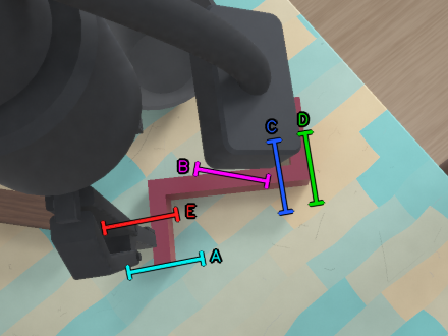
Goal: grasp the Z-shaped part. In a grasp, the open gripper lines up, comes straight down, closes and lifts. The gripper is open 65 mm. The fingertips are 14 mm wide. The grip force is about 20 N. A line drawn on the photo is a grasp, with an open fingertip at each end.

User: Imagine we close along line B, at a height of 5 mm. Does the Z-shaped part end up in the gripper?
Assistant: No.
